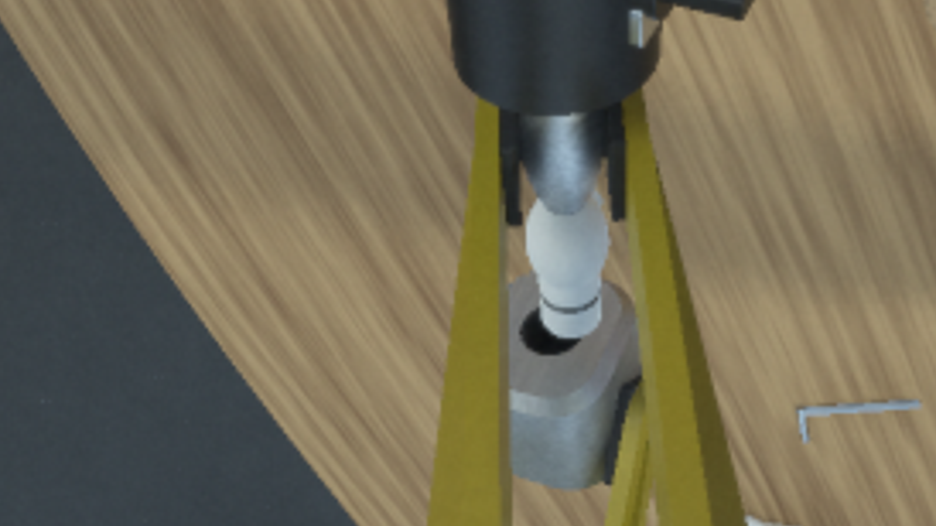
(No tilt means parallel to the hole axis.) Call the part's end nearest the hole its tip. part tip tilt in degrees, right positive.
-6

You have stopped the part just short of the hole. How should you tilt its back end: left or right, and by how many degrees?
Left, 6°

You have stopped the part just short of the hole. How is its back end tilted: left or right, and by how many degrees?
Right, 6°

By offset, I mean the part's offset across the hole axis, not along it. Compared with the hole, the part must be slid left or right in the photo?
Left

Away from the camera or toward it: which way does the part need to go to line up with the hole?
away

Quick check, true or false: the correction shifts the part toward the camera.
False

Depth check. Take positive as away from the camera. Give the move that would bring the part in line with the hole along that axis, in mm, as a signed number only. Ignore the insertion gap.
+3.9
